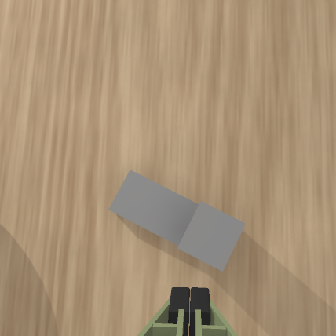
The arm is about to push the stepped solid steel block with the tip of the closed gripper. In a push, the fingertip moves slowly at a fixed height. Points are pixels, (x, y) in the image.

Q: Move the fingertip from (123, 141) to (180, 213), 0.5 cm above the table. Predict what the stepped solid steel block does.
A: It slides, and turns counterclockwise by about 25° (seen from above).
